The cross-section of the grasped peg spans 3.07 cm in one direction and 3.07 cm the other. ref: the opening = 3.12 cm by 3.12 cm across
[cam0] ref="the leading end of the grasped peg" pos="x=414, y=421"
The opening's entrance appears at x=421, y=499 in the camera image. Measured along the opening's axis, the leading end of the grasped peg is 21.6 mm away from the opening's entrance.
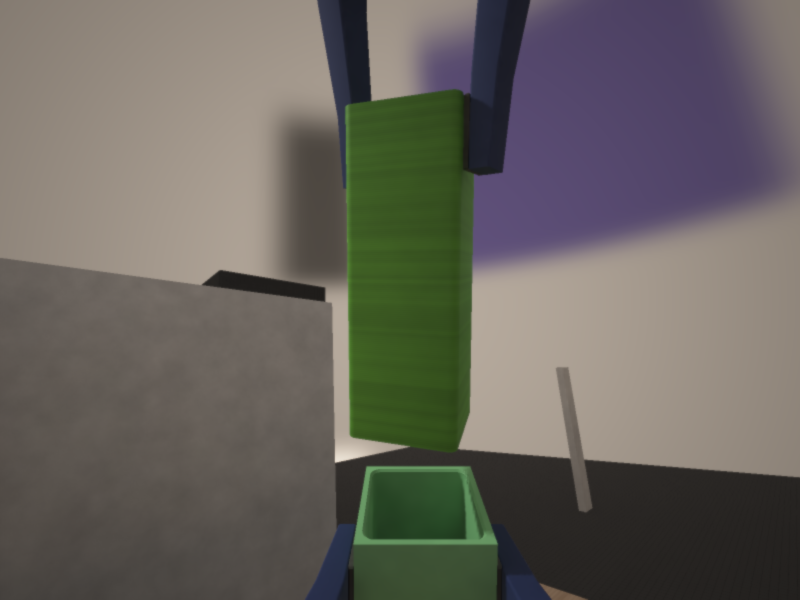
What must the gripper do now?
Twist the grasped peg 18 degrees counterclockwise, as seen from its back end. Move the grasped peg 2.3 mm right and 5.0 mm to the near side. Then guide it straight in.
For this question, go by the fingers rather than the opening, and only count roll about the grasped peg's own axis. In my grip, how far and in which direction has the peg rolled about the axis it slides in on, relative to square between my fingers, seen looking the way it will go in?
20° counterclockwise
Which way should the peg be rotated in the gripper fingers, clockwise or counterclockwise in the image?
Clockwise
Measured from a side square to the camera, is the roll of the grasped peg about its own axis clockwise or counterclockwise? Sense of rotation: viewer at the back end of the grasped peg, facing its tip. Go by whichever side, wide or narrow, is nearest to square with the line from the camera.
clockwise
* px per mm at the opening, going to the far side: 2.1
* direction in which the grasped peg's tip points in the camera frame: [0.00, 1.00, 0.09]
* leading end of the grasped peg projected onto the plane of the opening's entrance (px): x=414, y=488
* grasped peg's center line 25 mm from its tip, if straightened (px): x=414, y=341
